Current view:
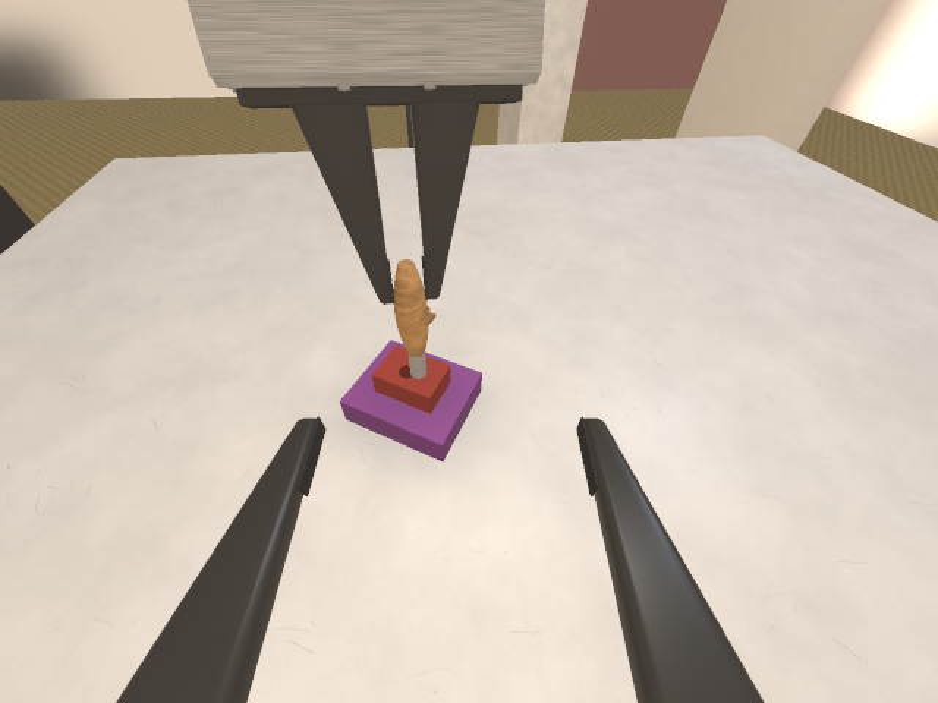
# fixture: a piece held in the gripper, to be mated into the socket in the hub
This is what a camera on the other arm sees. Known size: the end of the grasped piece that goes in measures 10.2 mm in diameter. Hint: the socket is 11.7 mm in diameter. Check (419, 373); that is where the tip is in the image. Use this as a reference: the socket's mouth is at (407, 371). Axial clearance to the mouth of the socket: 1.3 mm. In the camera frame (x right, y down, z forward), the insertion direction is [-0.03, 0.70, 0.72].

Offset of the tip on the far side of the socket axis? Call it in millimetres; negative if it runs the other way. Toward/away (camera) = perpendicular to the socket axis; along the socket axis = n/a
-4.1

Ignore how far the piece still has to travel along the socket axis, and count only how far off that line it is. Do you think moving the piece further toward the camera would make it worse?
Yes

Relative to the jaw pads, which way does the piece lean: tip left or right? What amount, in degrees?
right, 1 degree

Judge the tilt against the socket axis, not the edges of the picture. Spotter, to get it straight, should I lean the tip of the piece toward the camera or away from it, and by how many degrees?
Away from the camera, 6°

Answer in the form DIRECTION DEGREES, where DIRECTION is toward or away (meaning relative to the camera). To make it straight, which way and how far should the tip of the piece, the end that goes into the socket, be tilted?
away 6
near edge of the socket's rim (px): (408, 378)
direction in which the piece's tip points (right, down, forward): [0.00, 0.76, 0.65]
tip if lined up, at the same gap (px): (407, 370)
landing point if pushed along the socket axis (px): (419, 374)
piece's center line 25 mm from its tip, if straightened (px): (416, 346)
